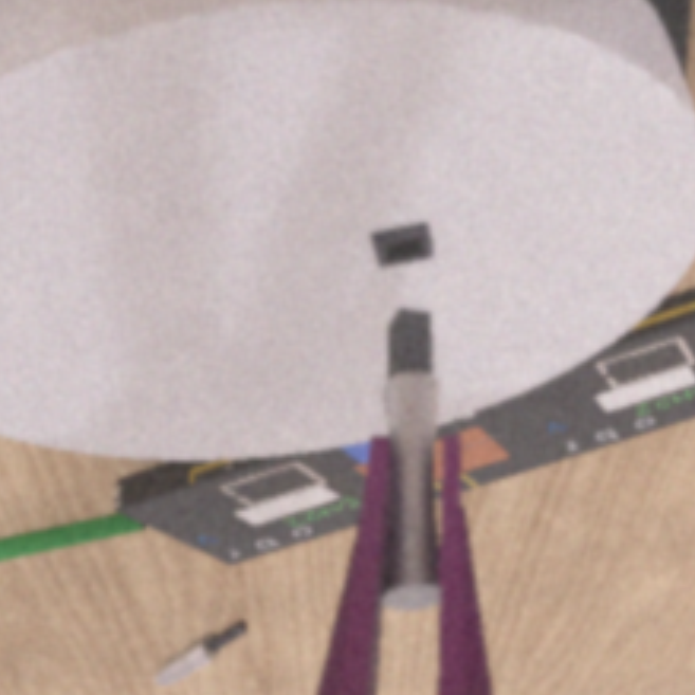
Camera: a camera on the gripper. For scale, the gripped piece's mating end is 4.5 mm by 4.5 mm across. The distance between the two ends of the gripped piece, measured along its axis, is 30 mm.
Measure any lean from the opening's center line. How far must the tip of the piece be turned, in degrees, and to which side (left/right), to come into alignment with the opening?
5.2 degrees, left
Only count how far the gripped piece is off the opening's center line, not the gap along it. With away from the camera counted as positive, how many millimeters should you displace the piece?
4 mm
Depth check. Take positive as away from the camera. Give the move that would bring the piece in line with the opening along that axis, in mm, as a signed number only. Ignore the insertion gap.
+4
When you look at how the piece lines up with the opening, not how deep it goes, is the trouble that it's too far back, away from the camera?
No
